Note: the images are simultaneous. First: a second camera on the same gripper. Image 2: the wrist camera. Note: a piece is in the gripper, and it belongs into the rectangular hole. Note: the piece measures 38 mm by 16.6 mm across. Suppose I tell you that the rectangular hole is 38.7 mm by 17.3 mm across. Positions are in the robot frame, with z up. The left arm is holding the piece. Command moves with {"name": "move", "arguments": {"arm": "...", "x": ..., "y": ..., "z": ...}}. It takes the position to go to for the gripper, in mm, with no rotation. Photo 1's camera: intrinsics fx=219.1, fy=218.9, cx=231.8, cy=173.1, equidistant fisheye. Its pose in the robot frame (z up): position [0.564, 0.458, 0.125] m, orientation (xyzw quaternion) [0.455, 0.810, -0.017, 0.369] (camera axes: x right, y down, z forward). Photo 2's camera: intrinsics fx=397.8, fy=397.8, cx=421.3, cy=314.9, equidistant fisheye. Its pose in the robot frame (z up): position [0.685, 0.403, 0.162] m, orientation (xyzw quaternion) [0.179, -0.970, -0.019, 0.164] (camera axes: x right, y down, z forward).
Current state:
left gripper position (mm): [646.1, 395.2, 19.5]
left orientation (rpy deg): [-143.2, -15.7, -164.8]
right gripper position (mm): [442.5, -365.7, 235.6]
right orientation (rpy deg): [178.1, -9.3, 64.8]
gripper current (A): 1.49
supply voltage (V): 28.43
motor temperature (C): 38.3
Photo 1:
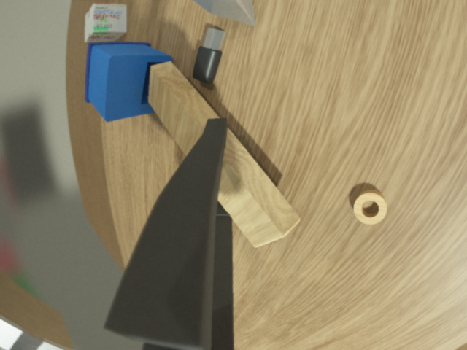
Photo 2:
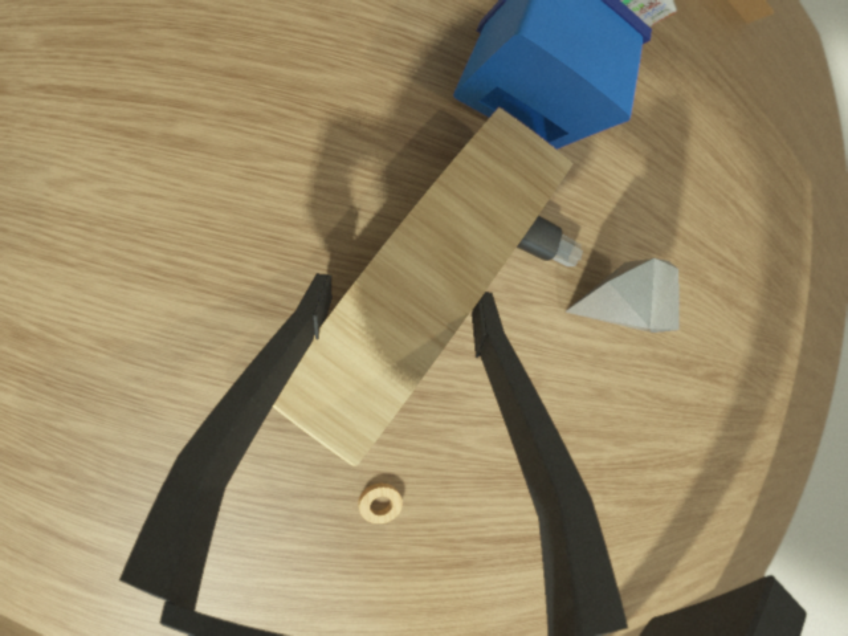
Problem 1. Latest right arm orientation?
[178.1, -9.3, 64.8]
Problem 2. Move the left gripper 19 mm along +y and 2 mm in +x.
{"name": "move", "arguments": {"arm": "left", "x": 648.1, "y": 414.2, "z": 19.5}}
